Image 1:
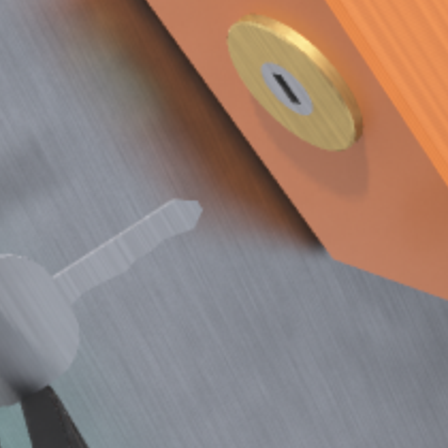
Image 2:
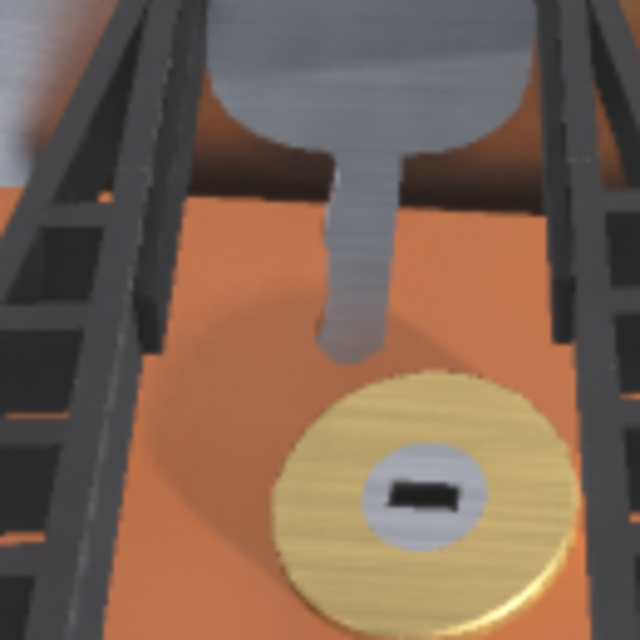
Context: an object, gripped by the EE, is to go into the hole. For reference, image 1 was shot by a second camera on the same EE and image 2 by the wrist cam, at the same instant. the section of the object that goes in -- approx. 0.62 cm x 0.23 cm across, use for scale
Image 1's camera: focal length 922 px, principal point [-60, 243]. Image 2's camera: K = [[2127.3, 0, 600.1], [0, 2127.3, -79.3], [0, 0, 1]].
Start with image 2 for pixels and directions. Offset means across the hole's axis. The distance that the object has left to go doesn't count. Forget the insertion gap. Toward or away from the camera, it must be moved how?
Away from the camera

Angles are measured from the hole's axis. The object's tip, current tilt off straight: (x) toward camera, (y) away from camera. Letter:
y

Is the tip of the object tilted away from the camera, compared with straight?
Yes

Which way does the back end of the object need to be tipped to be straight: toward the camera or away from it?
The back end needs to be tipped away from the camera.

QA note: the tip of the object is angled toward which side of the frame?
Left

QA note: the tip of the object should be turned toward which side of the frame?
Right

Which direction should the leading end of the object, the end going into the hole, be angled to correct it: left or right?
right

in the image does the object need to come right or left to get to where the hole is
right

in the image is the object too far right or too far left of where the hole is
too far left

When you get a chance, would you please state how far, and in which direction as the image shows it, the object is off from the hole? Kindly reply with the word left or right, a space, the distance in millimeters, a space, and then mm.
left 5.0 mm

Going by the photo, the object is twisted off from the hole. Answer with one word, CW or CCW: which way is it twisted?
CCW

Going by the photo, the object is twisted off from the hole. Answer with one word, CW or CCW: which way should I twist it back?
CW

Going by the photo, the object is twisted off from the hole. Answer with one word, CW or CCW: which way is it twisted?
CCW
